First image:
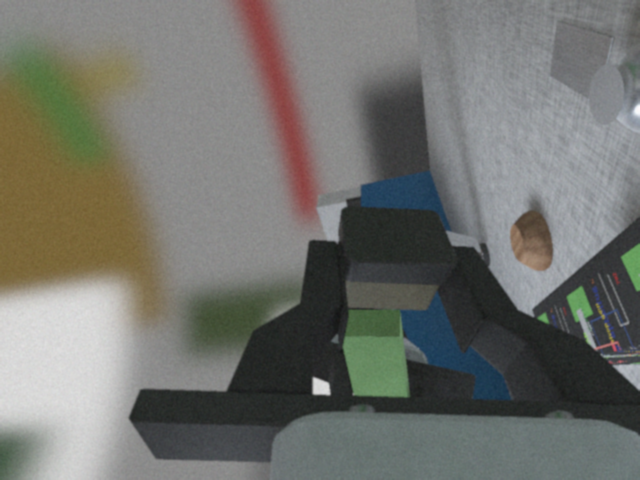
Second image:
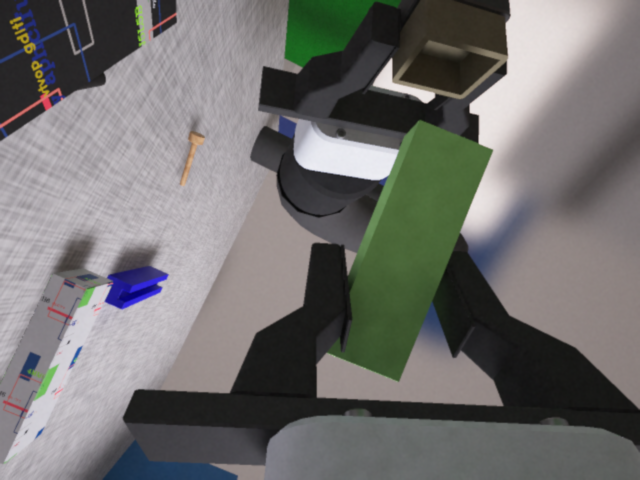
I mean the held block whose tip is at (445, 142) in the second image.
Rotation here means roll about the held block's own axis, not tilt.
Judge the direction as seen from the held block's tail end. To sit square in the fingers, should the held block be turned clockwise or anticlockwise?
Clockwise
